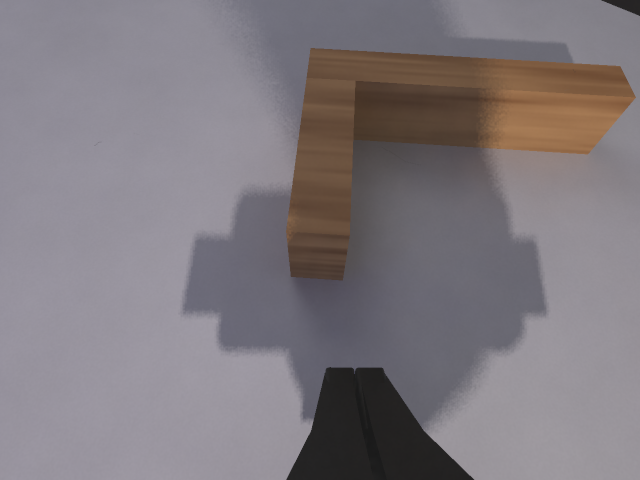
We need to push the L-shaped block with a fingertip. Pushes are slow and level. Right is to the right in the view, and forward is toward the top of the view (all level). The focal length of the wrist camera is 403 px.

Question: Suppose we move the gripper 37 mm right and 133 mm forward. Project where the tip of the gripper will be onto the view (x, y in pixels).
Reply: [428, 58]

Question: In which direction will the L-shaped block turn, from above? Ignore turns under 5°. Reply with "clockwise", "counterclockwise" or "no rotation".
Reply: no rotation
